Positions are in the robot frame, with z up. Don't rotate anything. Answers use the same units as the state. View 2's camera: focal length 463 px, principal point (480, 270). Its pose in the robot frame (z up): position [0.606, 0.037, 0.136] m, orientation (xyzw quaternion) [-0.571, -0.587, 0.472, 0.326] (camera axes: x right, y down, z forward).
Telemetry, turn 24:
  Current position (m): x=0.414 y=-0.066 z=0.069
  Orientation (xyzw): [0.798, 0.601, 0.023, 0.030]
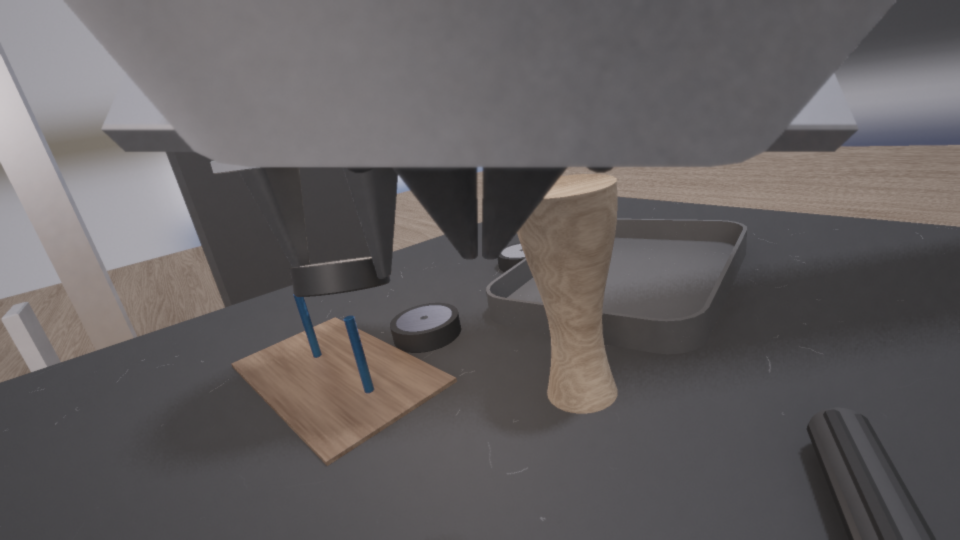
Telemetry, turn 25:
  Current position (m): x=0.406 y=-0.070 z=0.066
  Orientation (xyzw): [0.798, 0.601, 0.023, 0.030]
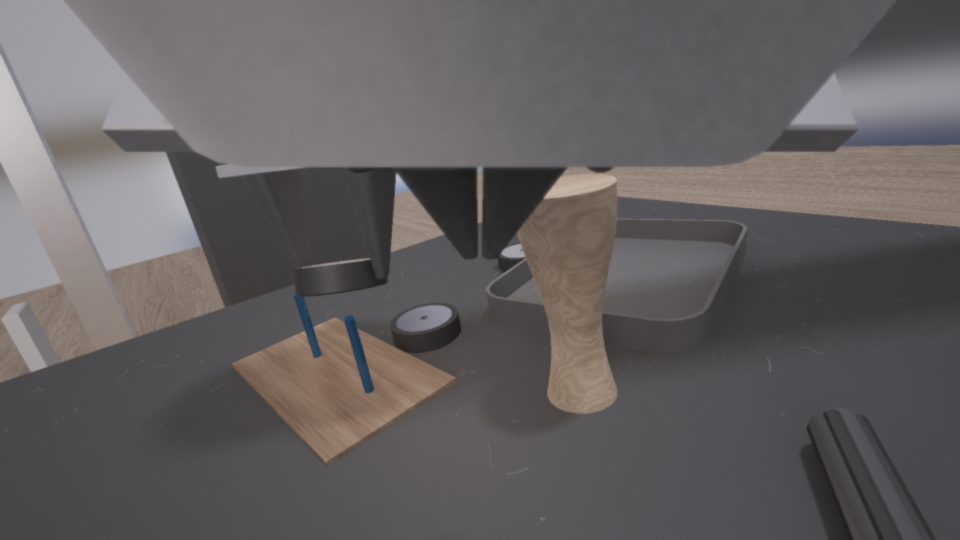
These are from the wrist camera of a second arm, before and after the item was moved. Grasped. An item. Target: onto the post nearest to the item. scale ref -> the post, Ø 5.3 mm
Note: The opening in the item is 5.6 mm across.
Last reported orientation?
[0.798, 0.601, 0.023, 0.030]
